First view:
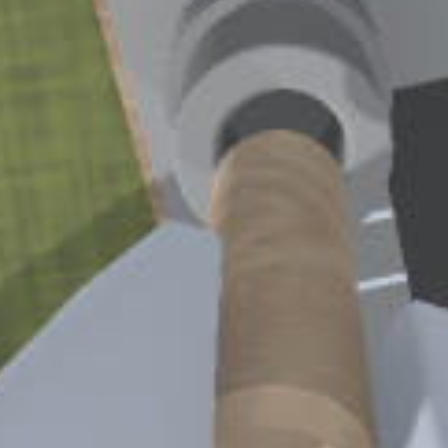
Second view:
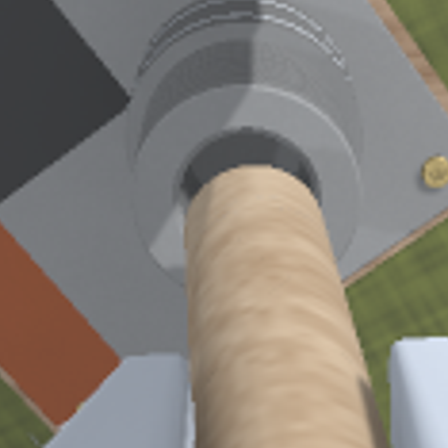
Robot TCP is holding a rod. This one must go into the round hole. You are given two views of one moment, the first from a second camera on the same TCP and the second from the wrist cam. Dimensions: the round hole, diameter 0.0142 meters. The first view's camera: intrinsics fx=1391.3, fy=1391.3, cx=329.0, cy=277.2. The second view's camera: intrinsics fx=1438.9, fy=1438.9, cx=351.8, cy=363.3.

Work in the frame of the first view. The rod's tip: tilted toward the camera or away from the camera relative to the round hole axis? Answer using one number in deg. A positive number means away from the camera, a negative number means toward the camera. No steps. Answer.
2.2
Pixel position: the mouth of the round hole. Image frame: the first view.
(283, 152)
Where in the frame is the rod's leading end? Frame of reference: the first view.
(279, 188)
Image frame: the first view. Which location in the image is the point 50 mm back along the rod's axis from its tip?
(275, 405)
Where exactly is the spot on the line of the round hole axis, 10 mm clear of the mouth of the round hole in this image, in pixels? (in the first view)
(286, 183)
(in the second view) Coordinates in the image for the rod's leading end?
(253, 225)
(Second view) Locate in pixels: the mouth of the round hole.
(246, 200)
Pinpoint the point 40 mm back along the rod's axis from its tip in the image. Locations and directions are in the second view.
(283, 414)
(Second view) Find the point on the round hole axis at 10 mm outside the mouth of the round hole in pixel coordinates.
(248, 231)
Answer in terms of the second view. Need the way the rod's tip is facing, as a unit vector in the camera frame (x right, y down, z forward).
[-0.12, -0.44, 0.89]
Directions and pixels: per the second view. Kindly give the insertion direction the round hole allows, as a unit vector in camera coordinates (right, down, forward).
[-0.08, -0.42, 0.91]
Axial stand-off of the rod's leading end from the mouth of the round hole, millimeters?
10.4 mm
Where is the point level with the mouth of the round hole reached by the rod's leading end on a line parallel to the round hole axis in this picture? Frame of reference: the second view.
(251, 193)
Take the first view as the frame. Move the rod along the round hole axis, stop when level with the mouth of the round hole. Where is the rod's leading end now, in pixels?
(276, 156)
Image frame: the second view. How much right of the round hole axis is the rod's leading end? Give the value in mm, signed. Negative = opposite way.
0.5
